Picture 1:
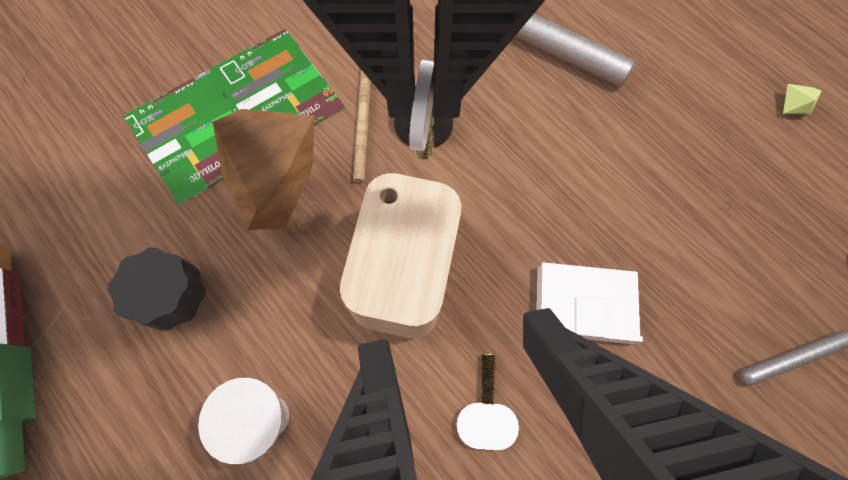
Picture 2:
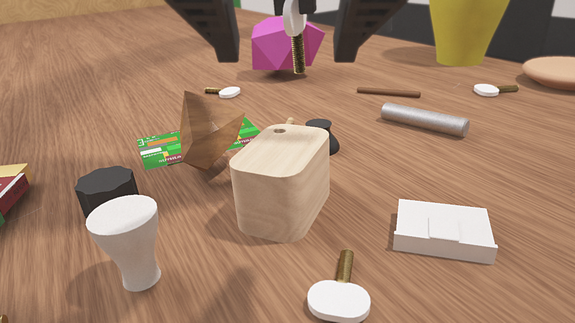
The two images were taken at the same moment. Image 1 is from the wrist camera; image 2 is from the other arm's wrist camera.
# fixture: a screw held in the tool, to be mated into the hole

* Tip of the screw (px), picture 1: (423, 151)
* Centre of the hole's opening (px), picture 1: (389, 195)
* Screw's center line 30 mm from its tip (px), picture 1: (423, 99)
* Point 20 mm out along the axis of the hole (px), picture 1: (386, 171)
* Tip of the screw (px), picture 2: (299, 72)
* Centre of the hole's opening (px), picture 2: (280, 130)
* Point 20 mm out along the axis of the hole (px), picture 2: (277, 94)
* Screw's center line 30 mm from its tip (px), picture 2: (294, 7)
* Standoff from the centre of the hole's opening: 30.9 mm
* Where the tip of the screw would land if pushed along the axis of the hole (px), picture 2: (302, 129)
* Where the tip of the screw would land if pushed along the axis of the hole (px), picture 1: (421, 191)
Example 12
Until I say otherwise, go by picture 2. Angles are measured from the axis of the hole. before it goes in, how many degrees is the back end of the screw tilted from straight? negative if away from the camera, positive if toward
+2°
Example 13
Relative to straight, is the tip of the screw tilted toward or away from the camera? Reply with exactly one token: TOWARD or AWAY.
AWAY
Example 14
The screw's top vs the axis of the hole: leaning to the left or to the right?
Left
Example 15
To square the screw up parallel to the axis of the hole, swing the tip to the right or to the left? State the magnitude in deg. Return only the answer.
Left, 2 deg
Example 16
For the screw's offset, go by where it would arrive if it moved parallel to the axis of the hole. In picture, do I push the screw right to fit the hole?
No
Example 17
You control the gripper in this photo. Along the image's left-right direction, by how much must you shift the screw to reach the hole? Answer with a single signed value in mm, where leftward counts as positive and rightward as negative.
+11.8 mm
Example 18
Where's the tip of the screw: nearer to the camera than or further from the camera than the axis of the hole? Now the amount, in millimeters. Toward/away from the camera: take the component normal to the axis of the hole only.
Nearer, 0.8 mm
